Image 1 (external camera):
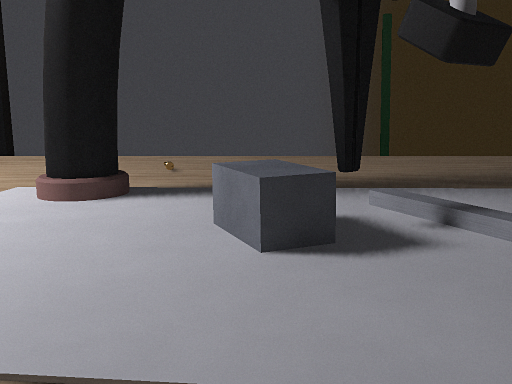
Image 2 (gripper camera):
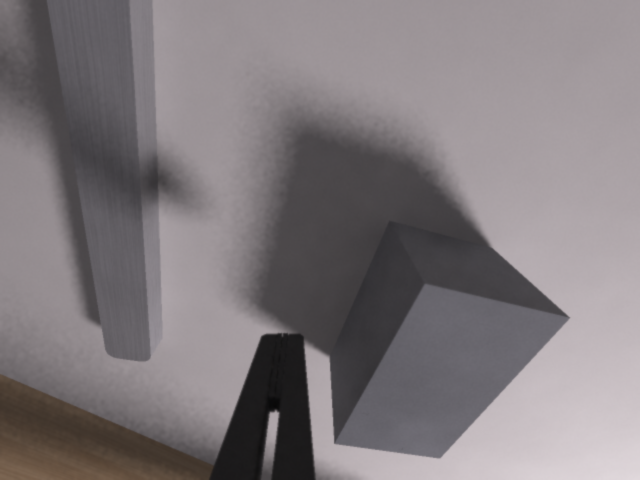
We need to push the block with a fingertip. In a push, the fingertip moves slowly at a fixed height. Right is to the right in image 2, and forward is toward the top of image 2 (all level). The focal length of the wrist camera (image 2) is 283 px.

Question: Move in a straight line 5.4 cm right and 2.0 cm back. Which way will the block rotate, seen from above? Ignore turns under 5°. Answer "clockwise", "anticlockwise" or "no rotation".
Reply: no rotation

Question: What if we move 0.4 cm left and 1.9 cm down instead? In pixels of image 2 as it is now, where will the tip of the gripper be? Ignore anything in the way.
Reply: (277, 303)

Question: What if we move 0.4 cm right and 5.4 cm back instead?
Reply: (299, 425)
